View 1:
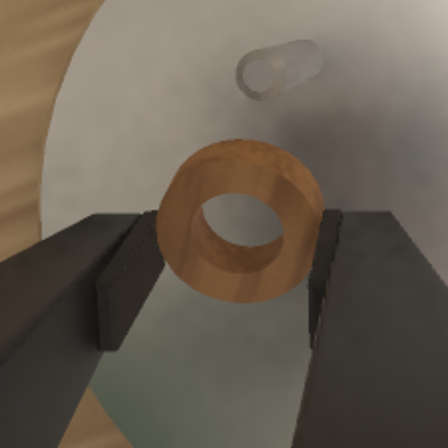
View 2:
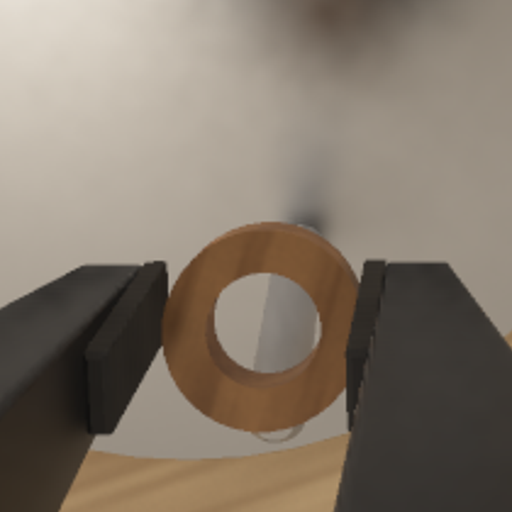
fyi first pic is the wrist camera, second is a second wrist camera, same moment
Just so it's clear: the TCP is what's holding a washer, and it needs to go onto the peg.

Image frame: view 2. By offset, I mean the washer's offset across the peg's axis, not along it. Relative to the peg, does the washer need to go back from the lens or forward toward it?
Back from the lens, 14 mm.
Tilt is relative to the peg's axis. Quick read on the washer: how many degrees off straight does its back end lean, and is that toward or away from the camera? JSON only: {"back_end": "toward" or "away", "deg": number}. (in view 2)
{"back_end": "toward", "deg": 20}
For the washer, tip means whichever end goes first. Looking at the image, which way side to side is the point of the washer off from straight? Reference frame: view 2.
Right
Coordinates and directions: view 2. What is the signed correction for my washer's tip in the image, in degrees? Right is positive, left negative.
-3°
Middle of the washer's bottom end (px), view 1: (246, 208)
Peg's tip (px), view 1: (259, 75)
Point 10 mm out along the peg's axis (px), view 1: (241, 82)
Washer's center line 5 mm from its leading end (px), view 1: (238, 232)
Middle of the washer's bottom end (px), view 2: (269, 317)
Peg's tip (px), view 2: (274, 424)
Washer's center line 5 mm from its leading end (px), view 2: (263, 330)
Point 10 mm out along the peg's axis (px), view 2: (263, 493)
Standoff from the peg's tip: 4 mm
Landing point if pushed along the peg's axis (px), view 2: (273, 294)
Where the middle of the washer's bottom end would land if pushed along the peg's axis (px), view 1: (254, 200)
